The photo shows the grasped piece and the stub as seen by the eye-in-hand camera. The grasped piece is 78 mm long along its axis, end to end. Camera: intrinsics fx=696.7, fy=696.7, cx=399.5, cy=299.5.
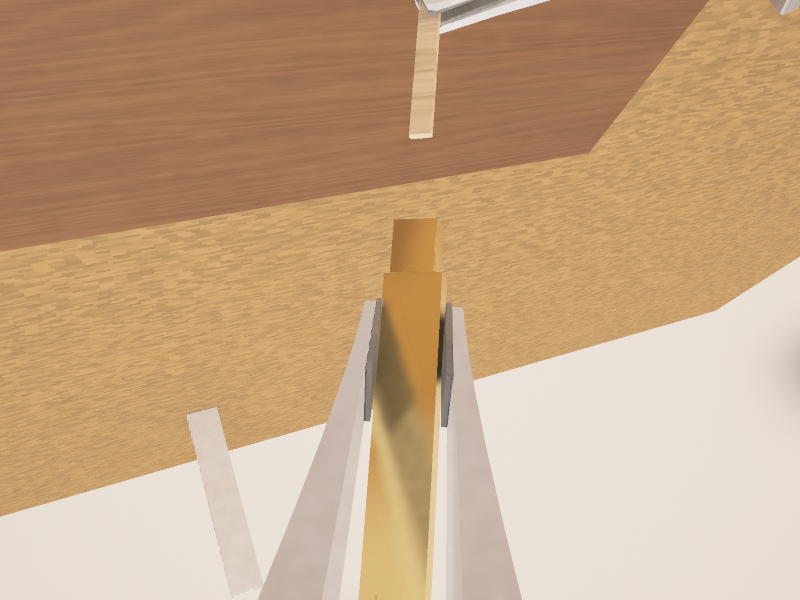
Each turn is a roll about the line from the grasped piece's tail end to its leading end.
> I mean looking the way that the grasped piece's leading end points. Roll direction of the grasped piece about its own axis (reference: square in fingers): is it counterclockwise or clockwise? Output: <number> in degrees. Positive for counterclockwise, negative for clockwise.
14.5

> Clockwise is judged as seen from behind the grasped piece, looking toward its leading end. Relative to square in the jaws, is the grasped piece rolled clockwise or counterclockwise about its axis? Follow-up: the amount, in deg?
14.5° counterclockwise

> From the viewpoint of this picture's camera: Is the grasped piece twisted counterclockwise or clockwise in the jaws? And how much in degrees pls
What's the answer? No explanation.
14.5° counterclockwise
